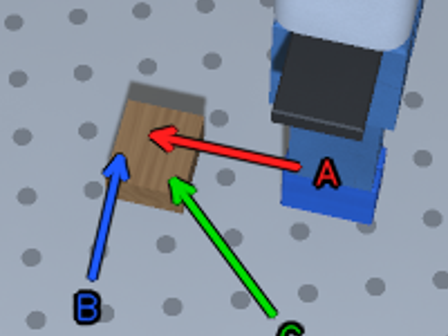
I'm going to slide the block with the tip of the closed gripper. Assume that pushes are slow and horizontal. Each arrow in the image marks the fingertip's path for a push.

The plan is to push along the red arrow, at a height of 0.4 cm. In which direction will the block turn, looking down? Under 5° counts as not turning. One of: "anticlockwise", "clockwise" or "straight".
anticlockwise
